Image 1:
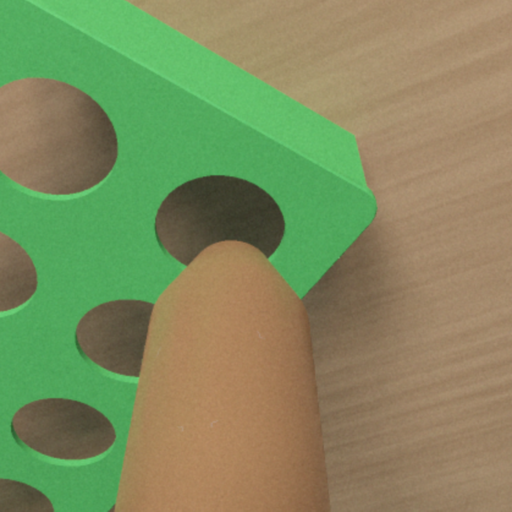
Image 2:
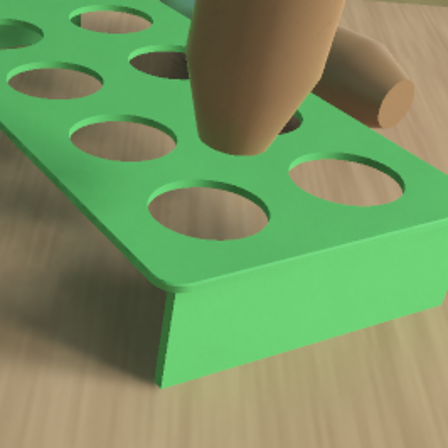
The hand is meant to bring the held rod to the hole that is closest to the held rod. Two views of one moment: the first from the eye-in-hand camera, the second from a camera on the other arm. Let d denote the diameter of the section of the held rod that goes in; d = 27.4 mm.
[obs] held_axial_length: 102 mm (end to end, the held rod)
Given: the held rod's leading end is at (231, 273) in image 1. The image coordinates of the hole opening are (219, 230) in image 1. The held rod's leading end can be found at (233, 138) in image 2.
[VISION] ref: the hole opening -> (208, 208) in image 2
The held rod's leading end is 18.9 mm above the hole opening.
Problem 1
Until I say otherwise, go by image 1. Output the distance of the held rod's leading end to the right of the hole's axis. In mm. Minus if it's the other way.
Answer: 2.8
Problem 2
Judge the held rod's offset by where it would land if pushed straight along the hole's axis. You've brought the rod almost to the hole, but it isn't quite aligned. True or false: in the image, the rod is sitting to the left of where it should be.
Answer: False
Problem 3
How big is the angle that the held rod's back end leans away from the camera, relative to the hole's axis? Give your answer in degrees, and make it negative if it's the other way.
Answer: -4
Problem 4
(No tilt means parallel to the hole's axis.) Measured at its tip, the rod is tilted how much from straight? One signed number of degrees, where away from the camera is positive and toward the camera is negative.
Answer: +4°
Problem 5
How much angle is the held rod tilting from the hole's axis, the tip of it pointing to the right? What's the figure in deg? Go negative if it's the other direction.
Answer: 0
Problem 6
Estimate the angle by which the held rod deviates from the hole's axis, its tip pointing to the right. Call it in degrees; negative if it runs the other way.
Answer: 0
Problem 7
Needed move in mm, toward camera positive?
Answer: -4.0 mm
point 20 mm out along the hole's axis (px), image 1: (215, 292)
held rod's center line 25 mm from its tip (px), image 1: (228, 366)
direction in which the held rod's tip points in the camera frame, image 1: [0.02, -0.48, 0.88]
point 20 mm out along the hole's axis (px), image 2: (223, 123)
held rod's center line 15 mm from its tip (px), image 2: (251, 67)
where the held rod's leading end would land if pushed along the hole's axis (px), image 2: (218, 218)
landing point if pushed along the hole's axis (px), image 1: (233, 215)
